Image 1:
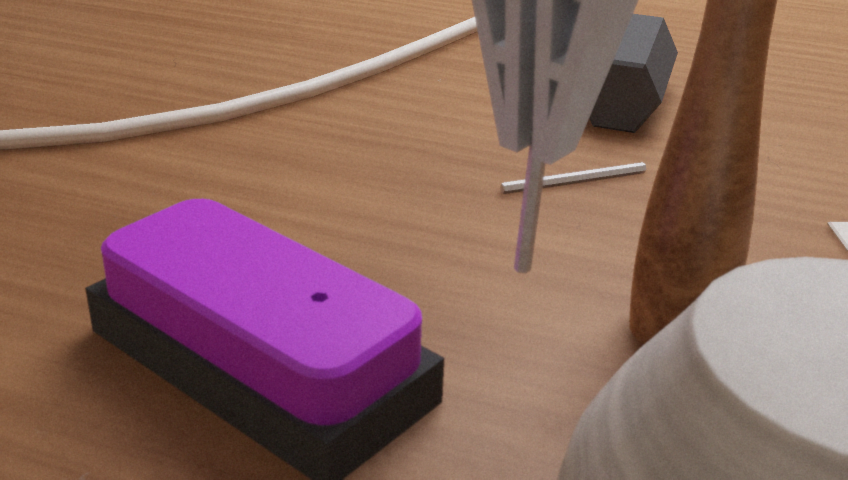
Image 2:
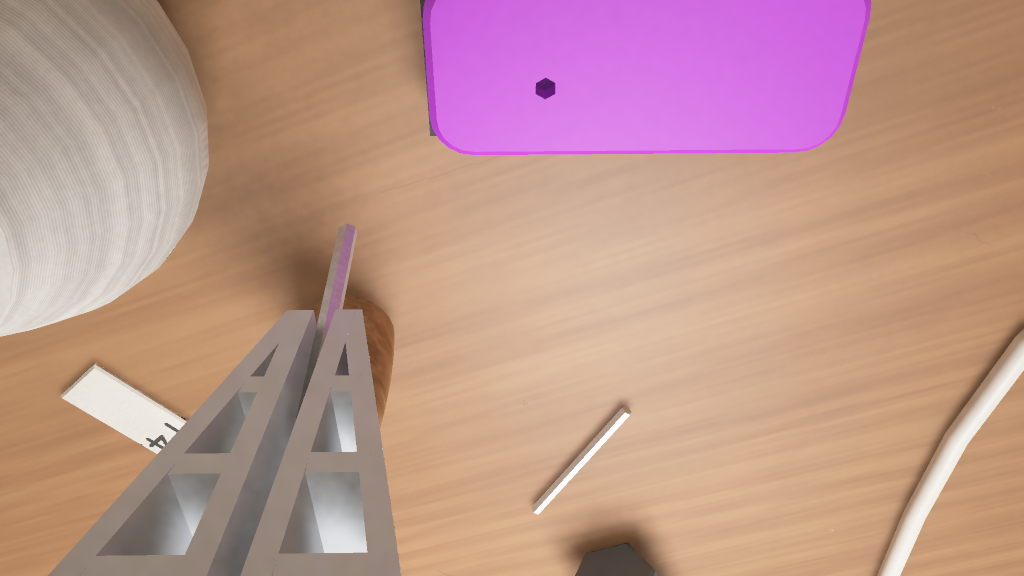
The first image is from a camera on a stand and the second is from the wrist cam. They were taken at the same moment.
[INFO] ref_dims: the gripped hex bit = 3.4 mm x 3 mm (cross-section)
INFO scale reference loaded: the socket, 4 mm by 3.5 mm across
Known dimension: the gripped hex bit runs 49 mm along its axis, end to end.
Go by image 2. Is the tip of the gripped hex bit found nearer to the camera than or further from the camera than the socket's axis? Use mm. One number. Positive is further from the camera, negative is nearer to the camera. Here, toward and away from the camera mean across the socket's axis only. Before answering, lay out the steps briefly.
Image 2: tip at (348, 230), socket at (545, 88)
Image 1: tip at (522, 270), socket at (319, 297)
Let g be the gap along the axis, d the offset away from image 2's camera, and s the offset to the right in image 2
s ≈ -31.1 mm
In image 2 it looks 20.4 mm out along the axis: 0.37 g + 0.89 d + 0.27 s = 20.4
In image 1 it looks 3.9 mm out along the axis: 0.82 g + 0.32 d + 0.47 s = 3.9
Solving: g = 11.9 mm, d = 27.4 mm
So: +27.4
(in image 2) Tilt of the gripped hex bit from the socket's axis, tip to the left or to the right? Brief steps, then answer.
Tip at (348, 230)
20 mm back along its center line: (332, 305)
If it were straight, that would be at (327, 296)
The difference has a component of 4.9 px to the right
At about 6.41 px/mm, that's 4.9 / 6.41 = 0.8 mm
Its tail end leans asin(0.8 / 20) = 2° that way, so its tip points to the left
So: left
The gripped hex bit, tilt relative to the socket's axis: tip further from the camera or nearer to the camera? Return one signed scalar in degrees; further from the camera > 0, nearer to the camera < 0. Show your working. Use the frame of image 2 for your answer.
If it were straight, the gripped hex bit would be seen about 33° from end-on
It's seen about 38° from end-on
Its tail end leans 38 - 33 = 5° further from the camera, so its tip points nearer to the camera
So: -5
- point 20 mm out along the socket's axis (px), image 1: (317, 213)
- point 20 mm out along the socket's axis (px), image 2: (550, 138)
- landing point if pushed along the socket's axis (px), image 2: (358, 196)
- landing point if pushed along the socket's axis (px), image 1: (517, 319)
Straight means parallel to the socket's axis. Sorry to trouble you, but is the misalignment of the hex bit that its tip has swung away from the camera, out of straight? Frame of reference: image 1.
No
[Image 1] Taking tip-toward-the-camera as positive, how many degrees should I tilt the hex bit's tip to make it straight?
-5 degrees
